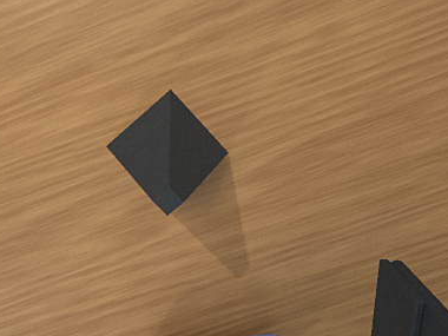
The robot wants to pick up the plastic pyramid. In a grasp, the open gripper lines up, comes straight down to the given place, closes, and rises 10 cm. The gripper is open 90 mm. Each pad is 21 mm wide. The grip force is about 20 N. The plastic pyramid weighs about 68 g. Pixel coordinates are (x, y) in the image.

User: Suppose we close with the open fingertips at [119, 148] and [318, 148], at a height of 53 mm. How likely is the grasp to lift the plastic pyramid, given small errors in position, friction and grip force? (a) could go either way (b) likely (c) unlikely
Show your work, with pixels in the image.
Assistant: Way in: clear.
The fingers overlap it by 16 mm from their tips.
They only catch its edge, so the first finger pushes it aside.
Answer: c
